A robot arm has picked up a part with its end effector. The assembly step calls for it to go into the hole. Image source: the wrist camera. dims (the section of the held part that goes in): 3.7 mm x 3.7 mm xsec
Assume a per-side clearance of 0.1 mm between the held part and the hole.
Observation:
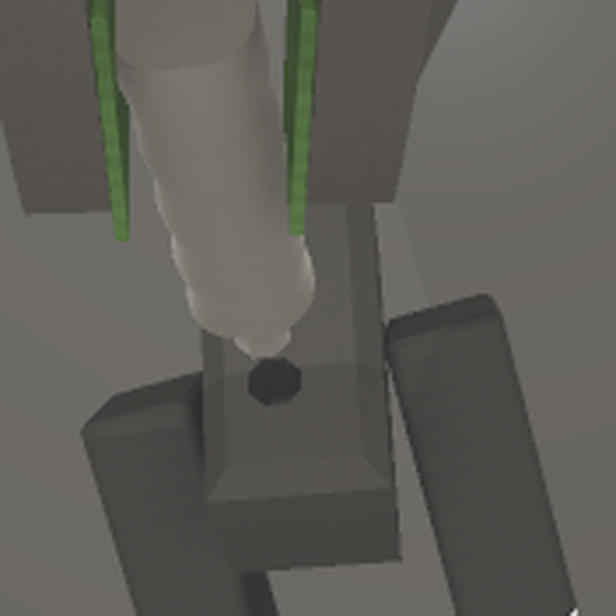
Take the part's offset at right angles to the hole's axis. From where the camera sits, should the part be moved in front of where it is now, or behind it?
behind
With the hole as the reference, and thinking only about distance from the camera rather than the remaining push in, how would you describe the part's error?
Closer to the camera than the target
